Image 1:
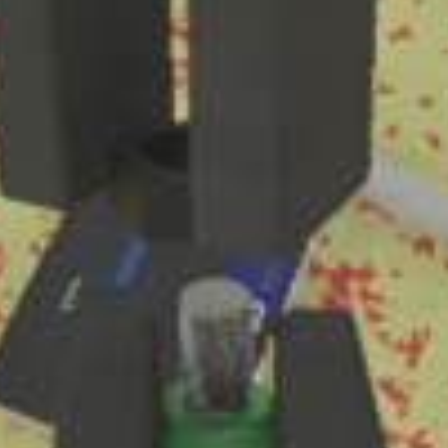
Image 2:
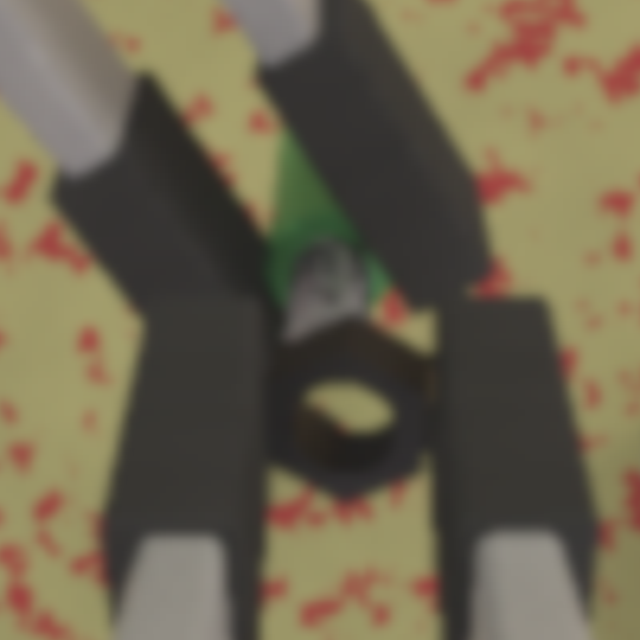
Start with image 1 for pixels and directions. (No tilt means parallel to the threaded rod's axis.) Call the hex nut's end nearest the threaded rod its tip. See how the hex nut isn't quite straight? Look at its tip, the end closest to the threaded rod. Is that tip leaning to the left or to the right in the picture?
Left

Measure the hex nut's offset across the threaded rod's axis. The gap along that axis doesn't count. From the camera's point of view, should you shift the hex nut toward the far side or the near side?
The far side

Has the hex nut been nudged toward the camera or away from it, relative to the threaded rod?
Toward it

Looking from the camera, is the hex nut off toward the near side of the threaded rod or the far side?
Near side

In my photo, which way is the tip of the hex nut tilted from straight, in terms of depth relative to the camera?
Away from the camera

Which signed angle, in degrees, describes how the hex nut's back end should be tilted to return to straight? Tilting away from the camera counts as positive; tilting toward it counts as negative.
+6.0°

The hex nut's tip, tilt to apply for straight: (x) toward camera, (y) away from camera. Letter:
x

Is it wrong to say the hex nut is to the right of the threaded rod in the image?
Yes

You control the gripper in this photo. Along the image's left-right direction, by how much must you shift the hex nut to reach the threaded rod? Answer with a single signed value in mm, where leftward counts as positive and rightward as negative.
-3.2 mm

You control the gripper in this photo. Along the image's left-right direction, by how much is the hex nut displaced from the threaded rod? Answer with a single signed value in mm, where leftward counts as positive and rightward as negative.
+3.2 mm
